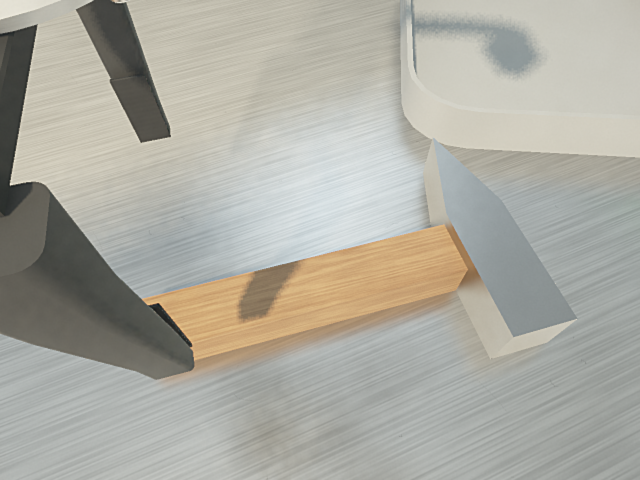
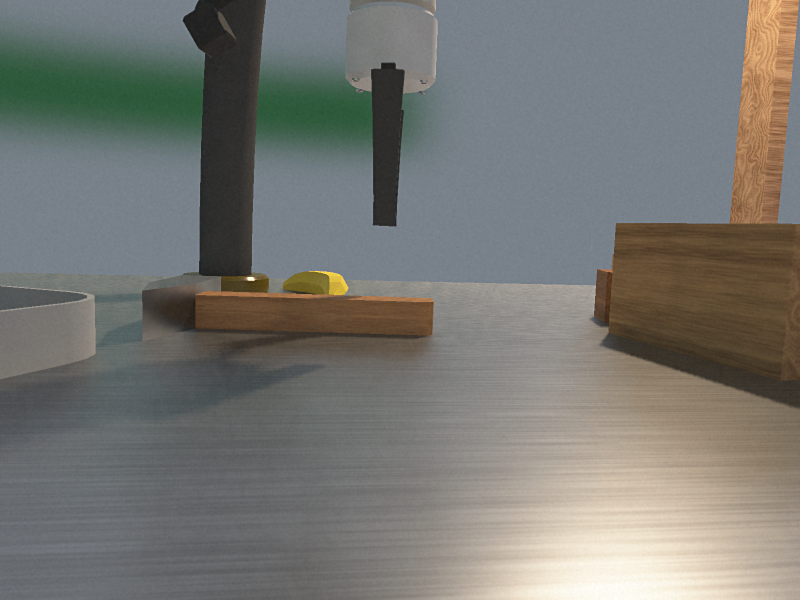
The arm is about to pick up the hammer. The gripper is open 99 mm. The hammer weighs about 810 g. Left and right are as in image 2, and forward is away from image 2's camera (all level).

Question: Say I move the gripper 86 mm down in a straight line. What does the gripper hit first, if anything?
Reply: The table
